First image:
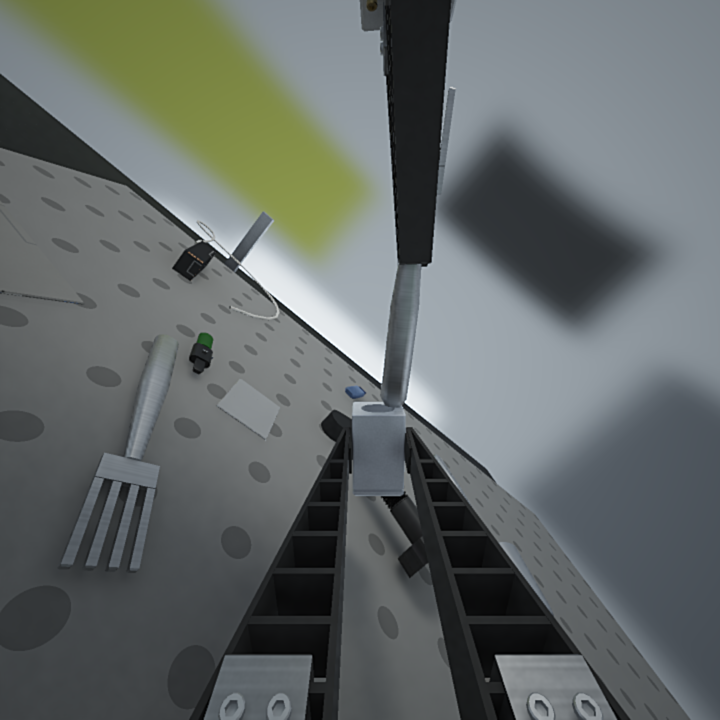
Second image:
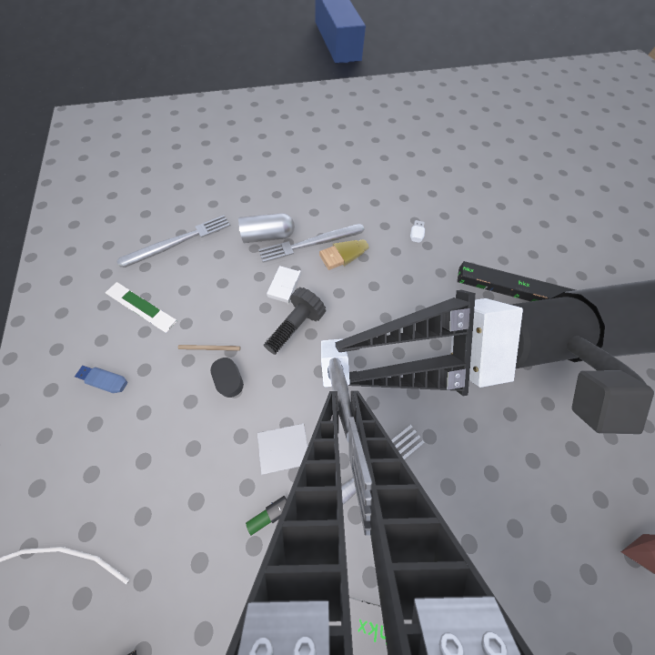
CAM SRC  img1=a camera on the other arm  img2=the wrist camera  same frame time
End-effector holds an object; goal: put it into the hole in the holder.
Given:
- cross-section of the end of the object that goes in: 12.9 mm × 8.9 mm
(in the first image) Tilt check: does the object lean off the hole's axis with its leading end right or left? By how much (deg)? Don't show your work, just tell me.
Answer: left, 6 degrees
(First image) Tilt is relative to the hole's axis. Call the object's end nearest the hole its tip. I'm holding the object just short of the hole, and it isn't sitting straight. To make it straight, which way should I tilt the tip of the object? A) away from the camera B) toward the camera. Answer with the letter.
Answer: B
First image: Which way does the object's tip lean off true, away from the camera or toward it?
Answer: Away
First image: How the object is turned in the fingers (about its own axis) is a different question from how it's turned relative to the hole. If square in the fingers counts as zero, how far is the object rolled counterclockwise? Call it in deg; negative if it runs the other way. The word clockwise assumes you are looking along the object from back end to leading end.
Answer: 0
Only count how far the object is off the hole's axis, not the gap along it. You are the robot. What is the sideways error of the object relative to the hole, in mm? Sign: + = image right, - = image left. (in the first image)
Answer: +7.0 mm
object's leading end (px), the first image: (392, 405)
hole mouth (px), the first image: (377, 408)
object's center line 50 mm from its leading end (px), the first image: (405, 299)
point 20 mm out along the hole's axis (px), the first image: (378, 366)
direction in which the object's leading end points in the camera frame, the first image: [-0.09, 0.97, 0.21]
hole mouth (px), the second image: (335, 372)
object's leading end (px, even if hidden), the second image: (334, 364)
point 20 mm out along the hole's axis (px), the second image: (337, 385)
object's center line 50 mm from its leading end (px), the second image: (341, 392)
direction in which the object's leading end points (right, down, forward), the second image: [-0.05, -0.20, 0.98]
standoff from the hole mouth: 0.12 cm
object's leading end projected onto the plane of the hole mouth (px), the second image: (334, 363)
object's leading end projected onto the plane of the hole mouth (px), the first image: (392, 407)
